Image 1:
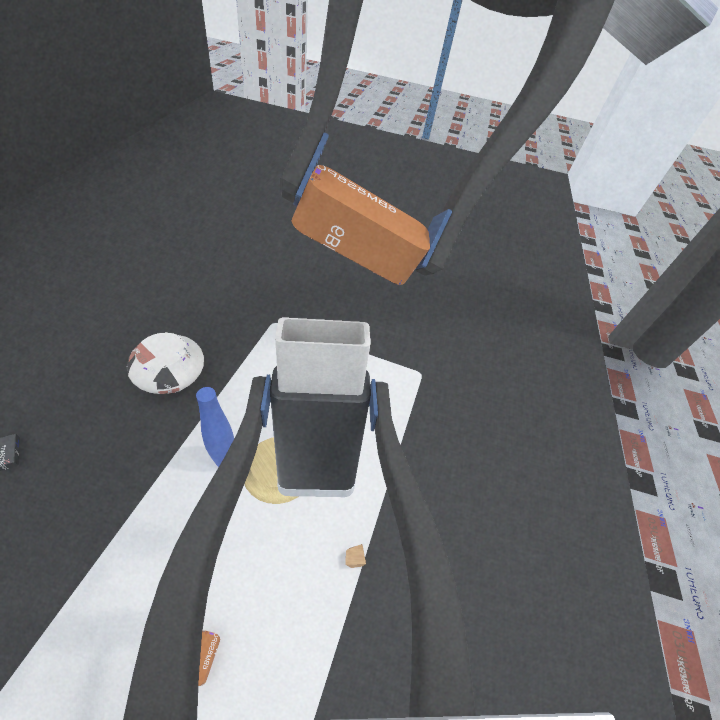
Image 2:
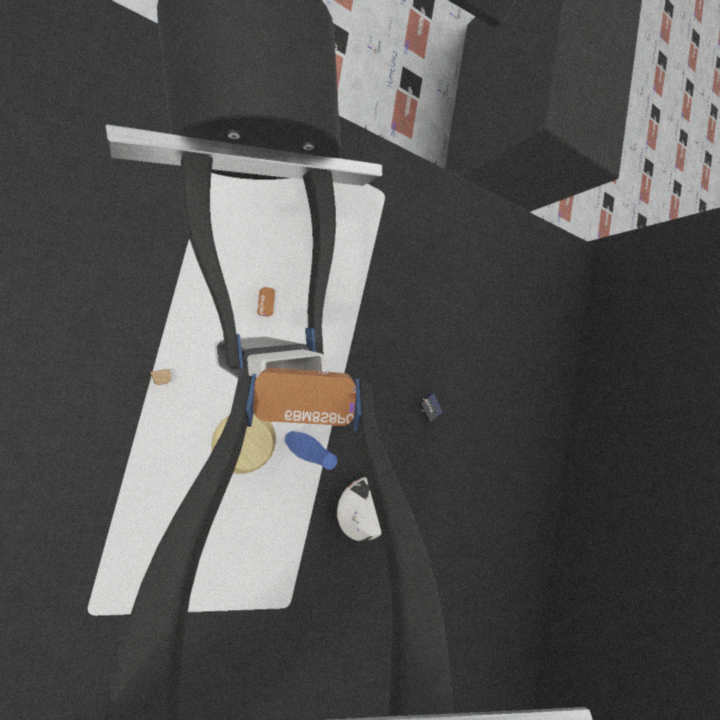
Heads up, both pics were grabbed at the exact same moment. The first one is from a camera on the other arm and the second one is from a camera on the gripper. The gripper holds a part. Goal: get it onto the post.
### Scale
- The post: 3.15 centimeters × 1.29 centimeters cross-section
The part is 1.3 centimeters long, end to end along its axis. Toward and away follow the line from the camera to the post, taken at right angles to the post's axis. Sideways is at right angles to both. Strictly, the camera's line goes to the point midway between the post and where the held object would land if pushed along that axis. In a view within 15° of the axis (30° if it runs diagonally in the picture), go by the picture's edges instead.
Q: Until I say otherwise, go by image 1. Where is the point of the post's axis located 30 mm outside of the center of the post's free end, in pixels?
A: (327, 250)
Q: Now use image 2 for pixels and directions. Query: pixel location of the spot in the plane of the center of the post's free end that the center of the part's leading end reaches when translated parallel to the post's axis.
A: (281, 380)
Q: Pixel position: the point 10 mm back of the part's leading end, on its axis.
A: (305, 398)
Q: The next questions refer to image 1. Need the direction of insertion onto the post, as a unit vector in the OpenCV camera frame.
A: [-0.09, 0.71, 0.70]
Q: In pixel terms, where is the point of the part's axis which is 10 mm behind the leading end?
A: (368, 215)
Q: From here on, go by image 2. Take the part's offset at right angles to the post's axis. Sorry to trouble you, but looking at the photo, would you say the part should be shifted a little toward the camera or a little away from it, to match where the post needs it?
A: away
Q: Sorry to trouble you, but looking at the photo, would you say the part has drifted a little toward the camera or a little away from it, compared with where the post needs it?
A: toward
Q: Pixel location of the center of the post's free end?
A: (295, 370)
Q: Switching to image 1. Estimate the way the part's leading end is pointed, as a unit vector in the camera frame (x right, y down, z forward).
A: [-0.47, 0.62, 0.62]
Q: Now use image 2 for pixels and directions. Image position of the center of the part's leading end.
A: (305, 392)
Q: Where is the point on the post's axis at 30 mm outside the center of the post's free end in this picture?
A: (321, 380)
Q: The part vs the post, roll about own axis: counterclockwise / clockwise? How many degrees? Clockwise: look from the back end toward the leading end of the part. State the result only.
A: Clockwise, 8°
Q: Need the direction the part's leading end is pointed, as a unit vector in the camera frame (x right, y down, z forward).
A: [-0.11, -0.14, 0.98]
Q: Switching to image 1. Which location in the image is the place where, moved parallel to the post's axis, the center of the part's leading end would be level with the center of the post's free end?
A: (344, 325)
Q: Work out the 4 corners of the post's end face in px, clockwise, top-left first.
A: (278, 317), (368, 322), (370, 346), (274, 341)
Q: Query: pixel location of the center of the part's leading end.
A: (352, 245)
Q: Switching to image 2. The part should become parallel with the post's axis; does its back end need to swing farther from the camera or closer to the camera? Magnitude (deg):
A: Farther, 21°
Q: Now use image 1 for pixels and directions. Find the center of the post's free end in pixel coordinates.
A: (323, 331)
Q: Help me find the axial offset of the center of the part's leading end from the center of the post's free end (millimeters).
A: 30.2 mm
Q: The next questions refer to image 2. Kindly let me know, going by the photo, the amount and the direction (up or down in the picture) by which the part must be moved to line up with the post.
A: Up, 7.0 mm
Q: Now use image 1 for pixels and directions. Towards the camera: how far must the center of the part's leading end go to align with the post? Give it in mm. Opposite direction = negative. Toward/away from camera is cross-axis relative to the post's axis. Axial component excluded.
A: 4.3
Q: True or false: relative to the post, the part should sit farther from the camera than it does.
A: False
